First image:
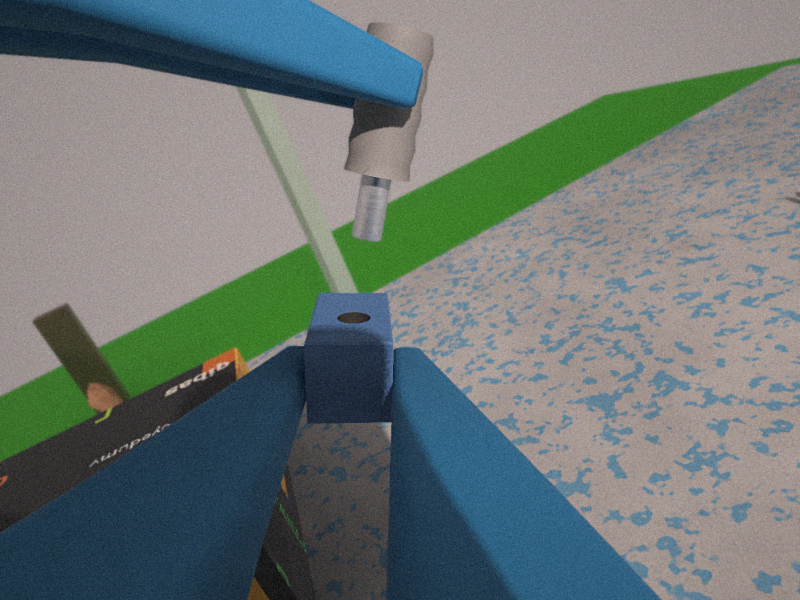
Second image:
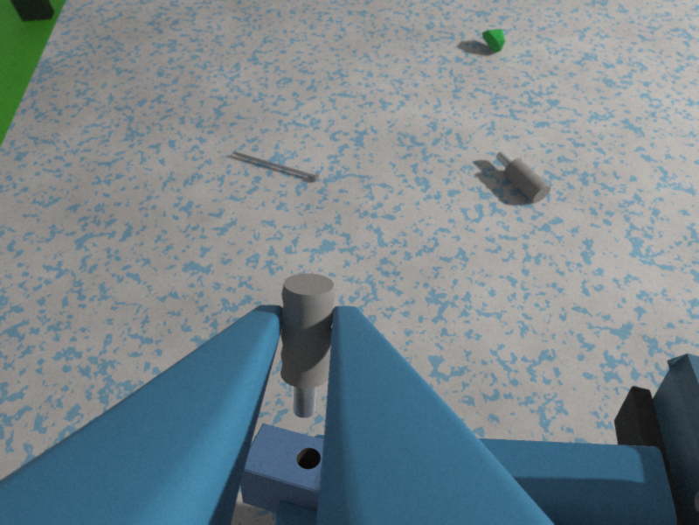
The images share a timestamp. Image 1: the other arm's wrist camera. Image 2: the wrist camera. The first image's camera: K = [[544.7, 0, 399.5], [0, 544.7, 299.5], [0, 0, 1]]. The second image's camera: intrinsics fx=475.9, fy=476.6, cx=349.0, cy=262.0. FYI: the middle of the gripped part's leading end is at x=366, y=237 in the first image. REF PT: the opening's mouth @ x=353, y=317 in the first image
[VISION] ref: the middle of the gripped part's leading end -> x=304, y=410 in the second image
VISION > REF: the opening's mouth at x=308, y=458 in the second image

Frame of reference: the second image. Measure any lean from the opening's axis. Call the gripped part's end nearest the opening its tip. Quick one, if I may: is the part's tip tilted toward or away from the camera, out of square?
Toward

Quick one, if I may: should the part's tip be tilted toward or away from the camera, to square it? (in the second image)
Away

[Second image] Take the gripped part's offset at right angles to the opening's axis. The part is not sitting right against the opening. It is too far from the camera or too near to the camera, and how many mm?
Too far from the camera, by 3.1 mm.

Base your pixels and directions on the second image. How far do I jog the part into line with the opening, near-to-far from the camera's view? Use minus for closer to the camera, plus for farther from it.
-3.1 mm

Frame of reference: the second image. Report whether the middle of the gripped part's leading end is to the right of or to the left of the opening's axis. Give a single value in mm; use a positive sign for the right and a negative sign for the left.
-1.1

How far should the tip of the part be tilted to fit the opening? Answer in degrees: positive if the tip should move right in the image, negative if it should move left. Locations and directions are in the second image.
+2°
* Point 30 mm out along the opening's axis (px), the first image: x=352, y=161
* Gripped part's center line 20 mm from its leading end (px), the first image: x=384, y=130
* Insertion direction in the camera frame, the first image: [-0.02, 0.95, 0.31]
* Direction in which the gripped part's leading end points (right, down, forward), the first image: [-0.18, 0.94, 0.28]
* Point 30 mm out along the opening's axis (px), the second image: x=308, y=380
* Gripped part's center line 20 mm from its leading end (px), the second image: x=306, y=345
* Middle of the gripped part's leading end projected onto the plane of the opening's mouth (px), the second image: x=304, y=448
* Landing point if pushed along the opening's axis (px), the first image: x=366, y=314
